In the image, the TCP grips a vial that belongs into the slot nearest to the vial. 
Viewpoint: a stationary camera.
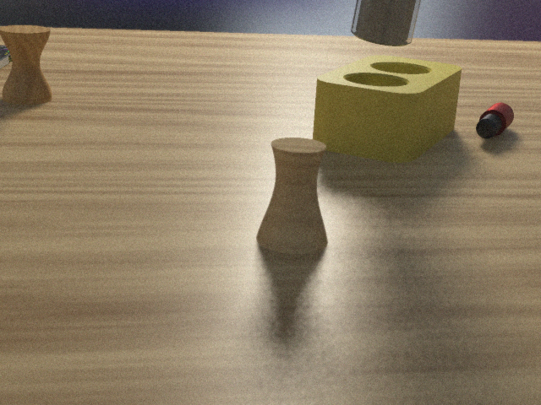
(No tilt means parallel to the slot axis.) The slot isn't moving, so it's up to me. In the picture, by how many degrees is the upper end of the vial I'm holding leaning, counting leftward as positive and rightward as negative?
-6°
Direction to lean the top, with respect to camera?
Away from the camera.
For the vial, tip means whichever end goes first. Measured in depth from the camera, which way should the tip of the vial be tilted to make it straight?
Toward the camera
